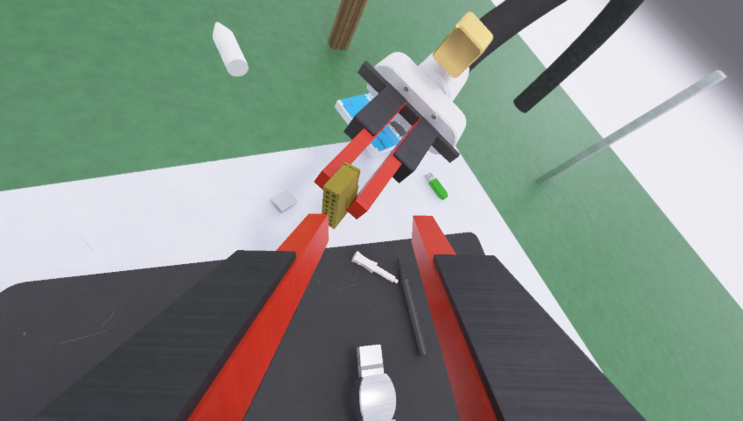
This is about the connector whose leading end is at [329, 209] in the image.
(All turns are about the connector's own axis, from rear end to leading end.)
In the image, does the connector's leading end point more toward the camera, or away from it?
toward
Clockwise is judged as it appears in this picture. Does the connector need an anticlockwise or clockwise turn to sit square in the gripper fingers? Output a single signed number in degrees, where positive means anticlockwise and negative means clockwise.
-22
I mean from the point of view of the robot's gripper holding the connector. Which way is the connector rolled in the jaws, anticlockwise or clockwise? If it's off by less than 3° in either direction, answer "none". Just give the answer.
clockwise
